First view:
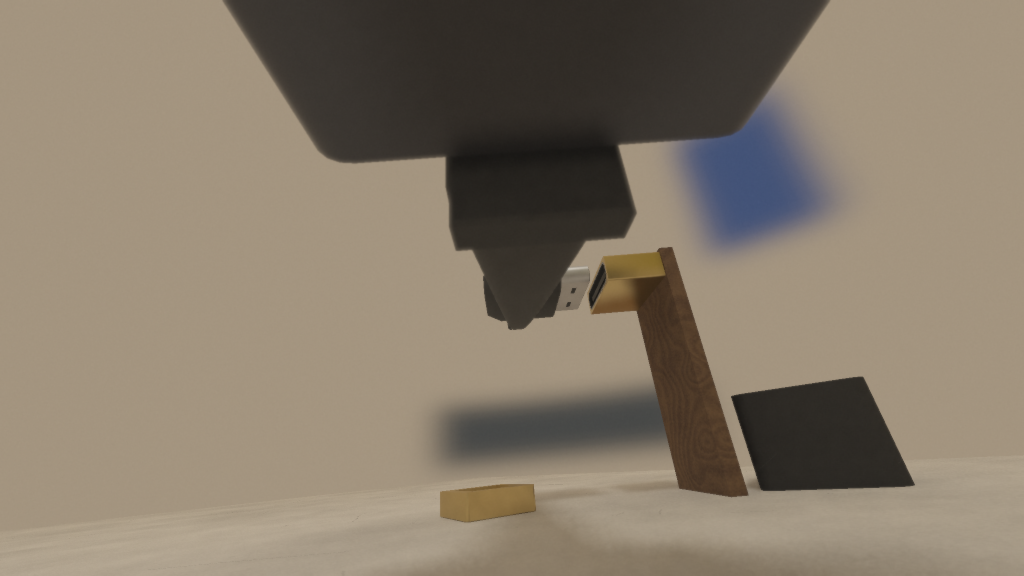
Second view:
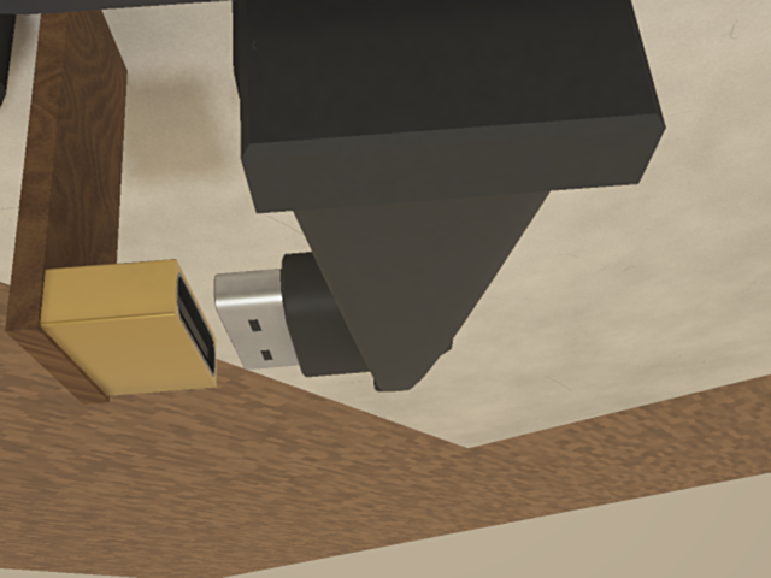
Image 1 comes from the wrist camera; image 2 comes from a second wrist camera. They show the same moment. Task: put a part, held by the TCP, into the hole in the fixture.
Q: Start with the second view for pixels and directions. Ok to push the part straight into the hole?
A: Yes. It's lined up and straight, so push it straight in.

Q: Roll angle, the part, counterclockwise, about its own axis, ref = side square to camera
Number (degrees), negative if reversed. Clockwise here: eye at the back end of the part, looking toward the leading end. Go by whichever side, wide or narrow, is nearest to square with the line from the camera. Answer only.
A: -23.9

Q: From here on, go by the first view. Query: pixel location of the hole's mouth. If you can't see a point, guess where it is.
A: [596, 287]

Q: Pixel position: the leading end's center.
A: [582, 289]

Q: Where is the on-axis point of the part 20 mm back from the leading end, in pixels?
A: [537, 292]

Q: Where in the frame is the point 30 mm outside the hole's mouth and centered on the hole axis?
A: [529, 293]

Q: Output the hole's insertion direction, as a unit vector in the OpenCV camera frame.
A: [1.00, -0.08, 0.03]

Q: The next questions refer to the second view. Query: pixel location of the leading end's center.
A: [231, 325]

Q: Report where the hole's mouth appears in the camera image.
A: [197, 328]

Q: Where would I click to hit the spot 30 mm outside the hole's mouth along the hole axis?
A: [353, 316]

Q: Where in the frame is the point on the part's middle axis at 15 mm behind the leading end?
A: [308, 318]

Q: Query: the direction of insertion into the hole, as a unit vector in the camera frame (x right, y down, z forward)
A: [-1.00, 0.08, -0.03]

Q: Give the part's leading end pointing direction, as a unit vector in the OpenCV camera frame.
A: [-1.00, 0.09, -0.02]

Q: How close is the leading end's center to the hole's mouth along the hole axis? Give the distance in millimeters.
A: 6.4 mm

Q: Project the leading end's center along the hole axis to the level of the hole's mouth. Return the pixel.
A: [197, 328]

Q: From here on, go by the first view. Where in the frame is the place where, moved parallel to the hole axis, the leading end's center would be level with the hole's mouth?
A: [596, 287]
